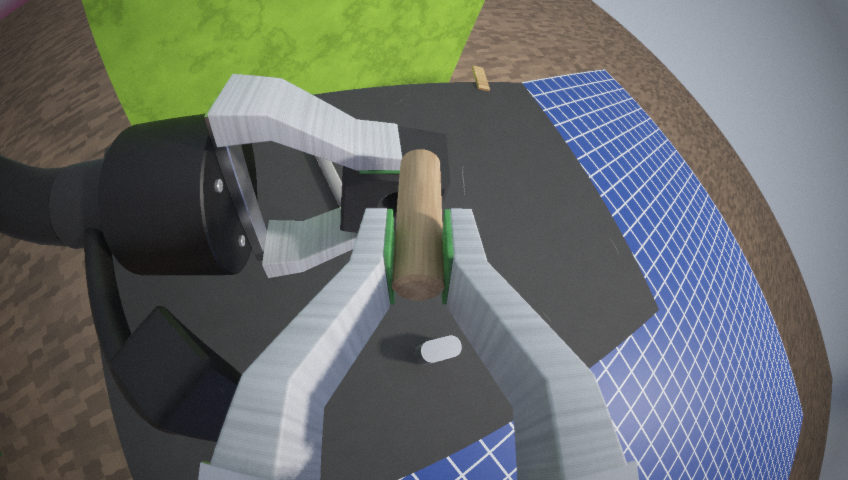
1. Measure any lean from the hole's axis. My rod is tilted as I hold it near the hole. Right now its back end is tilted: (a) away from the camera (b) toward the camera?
a
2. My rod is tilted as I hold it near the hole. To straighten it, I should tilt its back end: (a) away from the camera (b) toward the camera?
b
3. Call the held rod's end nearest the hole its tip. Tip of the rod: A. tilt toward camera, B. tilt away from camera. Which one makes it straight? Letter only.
B
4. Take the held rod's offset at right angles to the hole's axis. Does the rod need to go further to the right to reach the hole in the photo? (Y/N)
N
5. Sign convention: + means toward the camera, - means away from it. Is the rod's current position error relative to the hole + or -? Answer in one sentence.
The error is +.
